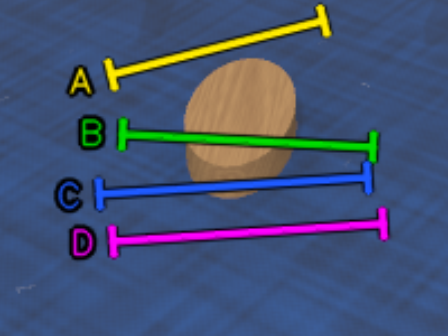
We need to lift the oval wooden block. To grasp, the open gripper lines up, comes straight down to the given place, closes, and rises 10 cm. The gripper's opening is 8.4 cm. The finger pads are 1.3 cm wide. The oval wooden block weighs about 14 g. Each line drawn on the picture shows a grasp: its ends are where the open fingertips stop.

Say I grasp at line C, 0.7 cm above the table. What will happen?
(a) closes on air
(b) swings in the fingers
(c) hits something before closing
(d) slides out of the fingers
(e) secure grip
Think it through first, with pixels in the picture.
Open fingertips: [99, 194] and [367, 177]
Way in: clear.
The fingers overlap it by 0.6 cm from their tips.
They meet a corner or a slope.
That's too steep for friction to hold.
Answer: d
